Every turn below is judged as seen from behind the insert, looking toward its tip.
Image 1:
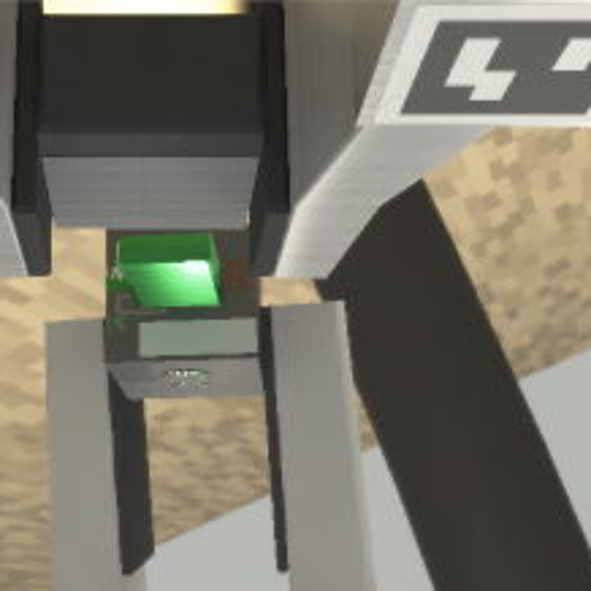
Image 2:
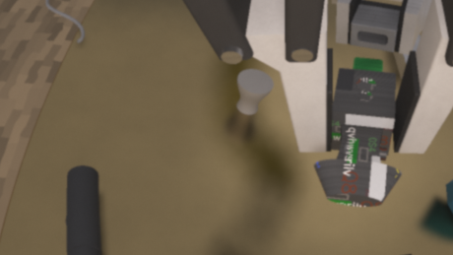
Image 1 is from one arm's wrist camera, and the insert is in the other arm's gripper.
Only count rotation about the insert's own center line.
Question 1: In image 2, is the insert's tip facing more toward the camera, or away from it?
Away
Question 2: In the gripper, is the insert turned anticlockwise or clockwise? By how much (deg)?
0 degrees
